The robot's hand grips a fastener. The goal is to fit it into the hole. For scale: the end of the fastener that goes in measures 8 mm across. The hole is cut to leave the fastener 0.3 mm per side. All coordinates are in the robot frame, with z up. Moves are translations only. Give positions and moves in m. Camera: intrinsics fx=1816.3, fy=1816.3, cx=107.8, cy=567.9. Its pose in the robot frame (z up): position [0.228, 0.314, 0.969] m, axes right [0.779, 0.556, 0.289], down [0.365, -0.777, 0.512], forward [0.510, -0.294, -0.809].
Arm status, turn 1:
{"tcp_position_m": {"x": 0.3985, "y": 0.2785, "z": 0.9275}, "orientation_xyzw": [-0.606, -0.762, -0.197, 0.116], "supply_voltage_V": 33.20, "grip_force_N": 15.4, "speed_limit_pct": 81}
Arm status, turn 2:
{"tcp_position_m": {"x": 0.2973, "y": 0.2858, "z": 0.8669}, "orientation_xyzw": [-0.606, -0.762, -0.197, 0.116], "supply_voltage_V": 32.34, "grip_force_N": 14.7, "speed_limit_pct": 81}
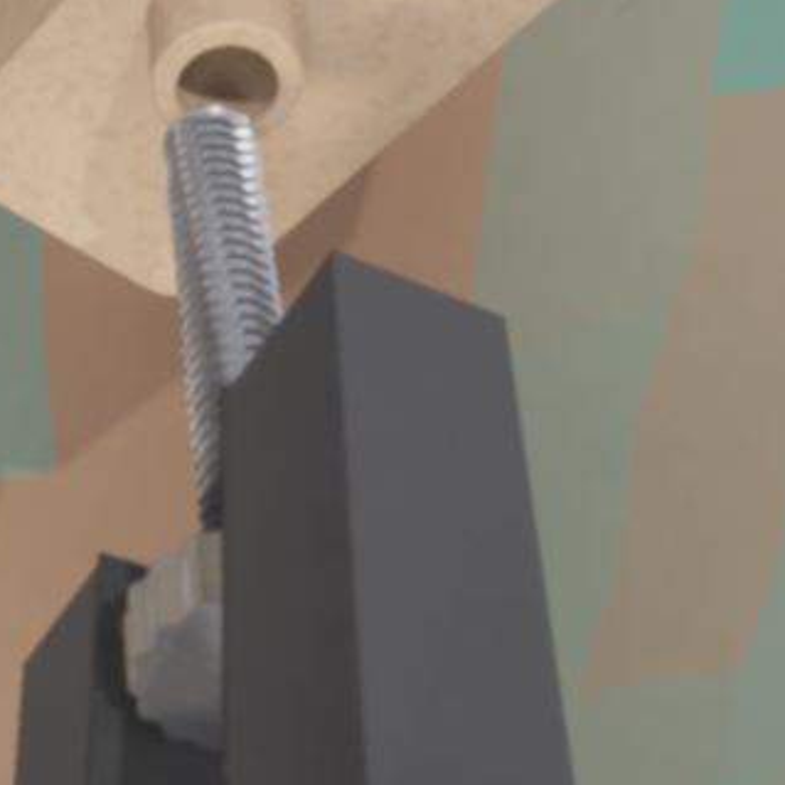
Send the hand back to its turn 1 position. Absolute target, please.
{"x": 0.3985, "y": 0.2785, "z": 0.9275}
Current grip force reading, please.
14.7 N
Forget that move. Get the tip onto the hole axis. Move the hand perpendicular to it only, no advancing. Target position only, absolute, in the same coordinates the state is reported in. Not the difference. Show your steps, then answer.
Now at {"x": 0.2973, "y": 0.2858, "z": 0.8669}
Move by {"x": -0.0016, "y": 0.0038, "z": 0.0018}
x: 0.2973 - 0.0016 = 0.2957
y: 0.2858 + 0.0038 = 0.2896
z: 0.8669 + 0.0018 = 0.8687
So: {"x": 0.2957, "y": 0.2896, "z": 0.8687}
